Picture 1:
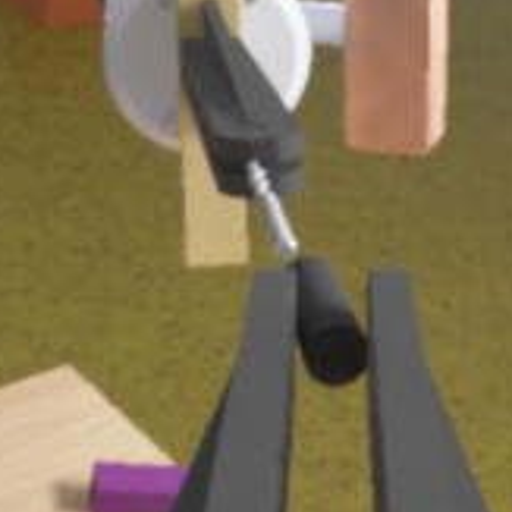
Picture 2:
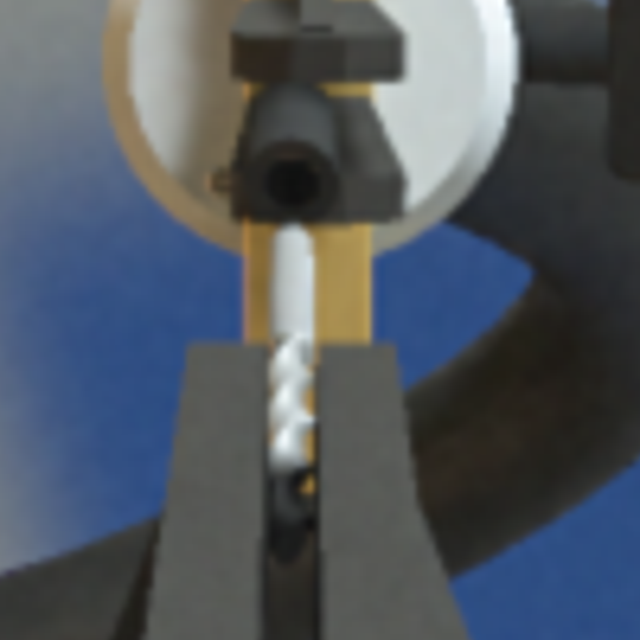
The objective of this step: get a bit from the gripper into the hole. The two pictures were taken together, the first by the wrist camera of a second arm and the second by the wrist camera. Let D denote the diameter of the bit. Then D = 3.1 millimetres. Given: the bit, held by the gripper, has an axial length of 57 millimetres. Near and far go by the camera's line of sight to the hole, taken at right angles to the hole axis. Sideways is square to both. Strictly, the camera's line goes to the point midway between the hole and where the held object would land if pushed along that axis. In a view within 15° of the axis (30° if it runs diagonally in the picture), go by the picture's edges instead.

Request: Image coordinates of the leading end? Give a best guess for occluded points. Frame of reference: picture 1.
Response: (285, 250)
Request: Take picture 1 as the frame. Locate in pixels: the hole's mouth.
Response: (307, 283)
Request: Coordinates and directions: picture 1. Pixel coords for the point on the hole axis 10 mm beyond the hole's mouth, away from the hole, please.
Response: (297, 258)
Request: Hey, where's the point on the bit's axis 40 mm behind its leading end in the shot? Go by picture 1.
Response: (257, 177)
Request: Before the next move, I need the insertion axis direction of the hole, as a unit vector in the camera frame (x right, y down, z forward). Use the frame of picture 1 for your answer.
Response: [0.14, 0.40, -0.91]
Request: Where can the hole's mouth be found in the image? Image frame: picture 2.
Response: (291, 184)
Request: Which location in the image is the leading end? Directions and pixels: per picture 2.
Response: (291, 245)
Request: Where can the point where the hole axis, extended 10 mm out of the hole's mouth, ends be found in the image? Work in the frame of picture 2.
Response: (291, 217)
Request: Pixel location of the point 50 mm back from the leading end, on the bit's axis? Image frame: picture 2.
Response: (291, 493)
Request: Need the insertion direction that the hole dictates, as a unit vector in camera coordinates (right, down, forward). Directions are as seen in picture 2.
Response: [0.00, -0.39, 0.92]
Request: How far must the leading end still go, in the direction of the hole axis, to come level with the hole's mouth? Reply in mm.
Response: 13.7 mm
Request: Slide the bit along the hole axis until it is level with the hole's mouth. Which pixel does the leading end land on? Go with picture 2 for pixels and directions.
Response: (291, 198)
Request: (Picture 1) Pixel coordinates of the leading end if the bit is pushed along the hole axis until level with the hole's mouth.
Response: (298, 283)
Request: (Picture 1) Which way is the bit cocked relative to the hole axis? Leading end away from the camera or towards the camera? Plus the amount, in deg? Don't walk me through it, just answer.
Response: 0°
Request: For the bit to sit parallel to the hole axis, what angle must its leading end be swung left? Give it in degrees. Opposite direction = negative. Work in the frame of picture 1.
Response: 0
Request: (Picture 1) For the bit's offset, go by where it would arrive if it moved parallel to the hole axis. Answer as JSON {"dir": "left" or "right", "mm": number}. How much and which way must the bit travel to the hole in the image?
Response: {"dir": "right", "mm": 1.1}
